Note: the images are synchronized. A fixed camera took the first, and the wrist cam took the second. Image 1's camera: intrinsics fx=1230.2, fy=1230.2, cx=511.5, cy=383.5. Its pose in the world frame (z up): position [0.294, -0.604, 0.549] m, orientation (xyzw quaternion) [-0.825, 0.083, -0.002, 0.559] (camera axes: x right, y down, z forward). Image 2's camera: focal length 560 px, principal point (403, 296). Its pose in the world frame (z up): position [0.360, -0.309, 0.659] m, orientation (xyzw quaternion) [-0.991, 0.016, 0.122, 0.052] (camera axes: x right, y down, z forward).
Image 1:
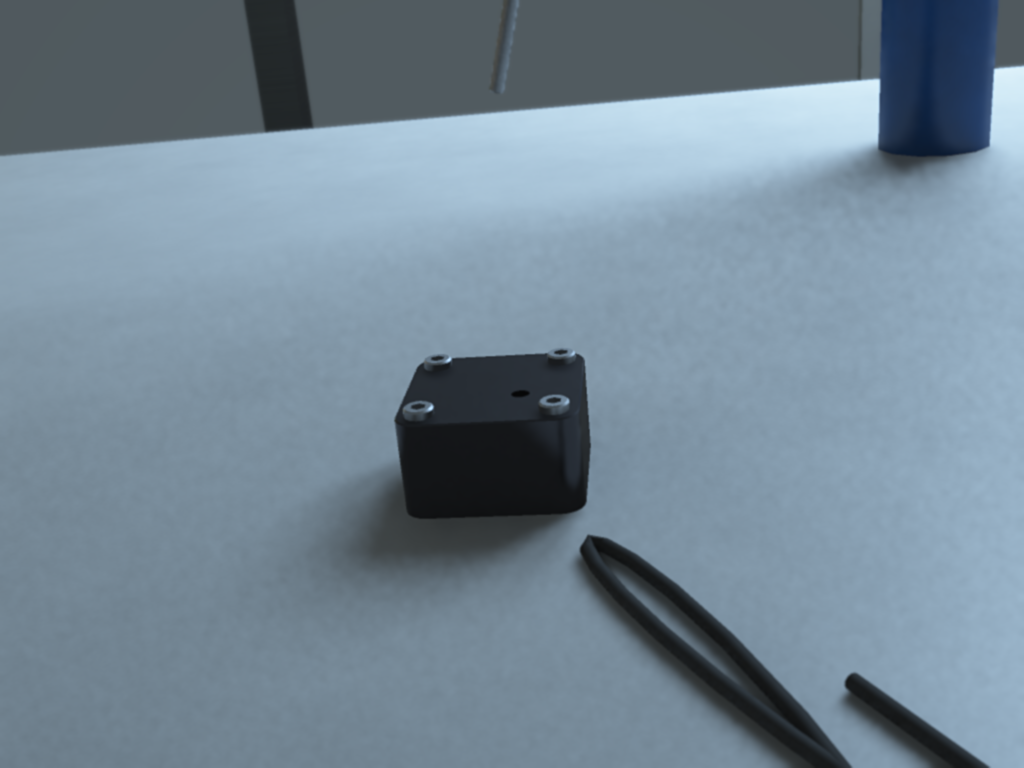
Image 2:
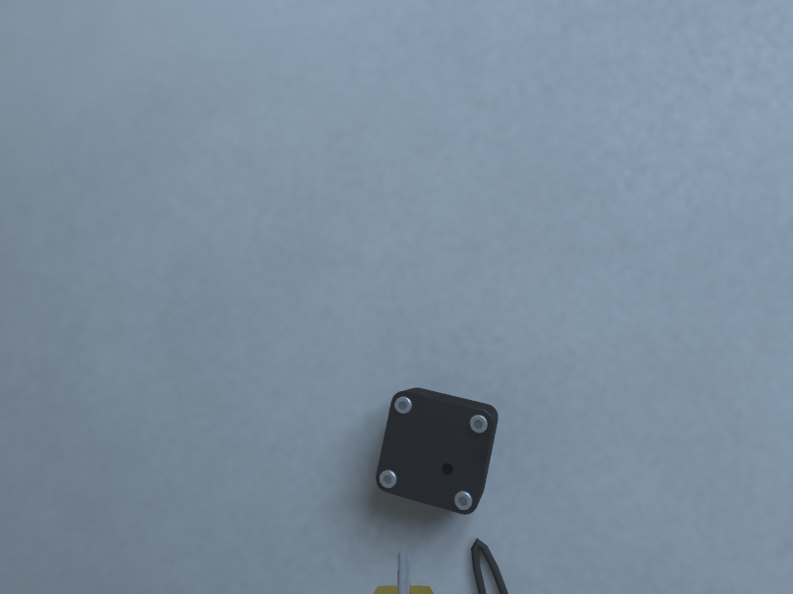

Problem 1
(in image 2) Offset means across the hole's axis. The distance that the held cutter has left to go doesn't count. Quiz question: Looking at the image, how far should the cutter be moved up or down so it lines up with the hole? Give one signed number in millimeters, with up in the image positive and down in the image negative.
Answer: +8.6 mm

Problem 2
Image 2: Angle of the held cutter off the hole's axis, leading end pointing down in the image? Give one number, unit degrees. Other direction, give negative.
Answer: -6

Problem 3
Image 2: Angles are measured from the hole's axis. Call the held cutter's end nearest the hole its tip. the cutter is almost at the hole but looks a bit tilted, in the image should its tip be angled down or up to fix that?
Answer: its tip should be angled down.

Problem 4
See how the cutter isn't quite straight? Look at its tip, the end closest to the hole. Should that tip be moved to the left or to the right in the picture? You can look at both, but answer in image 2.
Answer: Right
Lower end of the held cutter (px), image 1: (496, 91)
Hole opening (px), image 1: (520, 393)
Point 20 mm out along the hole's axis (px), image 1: (512, 309)
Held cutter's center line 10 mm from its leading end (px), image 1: (504, 40)
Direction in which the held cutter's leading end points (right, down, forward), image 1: [-0.17, 0.88, 0.44]
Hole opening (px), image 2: (447, 469)
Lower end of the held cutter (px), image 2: (403, 555)
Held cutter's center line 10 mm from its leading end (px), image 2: (403, 574)
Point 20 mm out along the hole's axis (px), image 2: (437, 480)
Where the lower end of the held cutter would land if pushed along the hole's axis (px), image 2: (447, 492)
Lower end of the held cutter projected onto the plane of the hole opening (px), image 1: (525, 408)
